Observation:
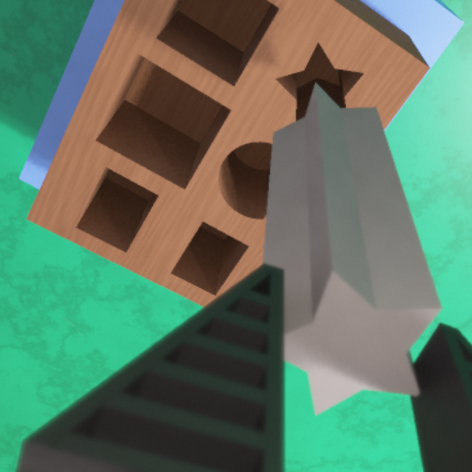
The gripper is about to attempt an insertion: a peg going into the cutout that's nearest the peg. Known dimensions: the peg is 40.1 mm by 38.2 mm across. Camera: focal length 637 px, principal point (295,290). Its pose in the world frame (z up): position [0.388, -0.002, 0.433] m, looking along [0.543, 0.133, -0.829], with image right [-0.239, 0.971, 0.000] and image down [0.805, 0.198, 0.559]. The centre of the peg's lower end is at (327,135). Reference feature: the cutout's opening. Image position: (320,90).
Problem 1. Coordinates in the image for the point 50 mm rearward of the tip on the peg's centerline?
(334,191)
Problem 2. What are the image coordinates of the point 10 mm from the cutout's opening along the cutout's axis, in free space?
(320,97)
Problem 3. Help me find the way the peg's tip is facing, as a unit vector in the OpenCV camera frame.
[0.00, -0.56, 0.83]
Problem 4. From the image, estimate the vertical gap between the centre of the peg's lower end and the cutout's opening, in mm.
63.3 mm
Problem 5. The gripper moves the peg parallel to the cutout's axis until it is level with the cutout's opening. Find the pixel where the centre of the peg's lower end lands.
(322,87)
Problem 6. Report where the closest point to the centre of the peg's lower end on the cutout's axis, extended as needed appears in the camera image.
(325,139)
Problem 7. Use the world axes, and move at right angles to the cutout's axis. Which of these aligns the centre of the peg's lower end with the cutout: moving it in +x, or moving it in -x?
+x
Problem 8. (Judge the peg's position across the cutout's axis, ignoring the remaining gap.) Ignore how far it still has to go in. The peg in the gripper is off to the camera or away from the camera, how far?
To the camera, 1.3 mm.
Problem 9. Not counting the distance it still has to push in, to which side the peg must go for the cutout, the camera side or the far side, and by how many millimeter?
To the far side, 1.3 mm.
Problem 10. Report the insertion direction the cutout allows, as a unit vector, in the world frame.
[0.00, 0.00, -1.00]
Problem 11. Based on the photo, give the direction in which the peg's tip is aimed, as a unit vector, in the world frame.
[0.00, 0.00, -1.00]
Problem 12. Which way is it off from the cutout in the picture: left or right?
Right
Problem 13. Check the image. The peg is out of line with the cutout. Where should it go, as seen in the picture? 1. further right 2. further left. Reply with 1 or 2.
2
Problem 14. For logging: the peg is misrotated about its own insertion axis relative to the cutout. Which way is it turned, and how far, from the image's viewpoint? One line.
counterclockwise 10.6 degrees
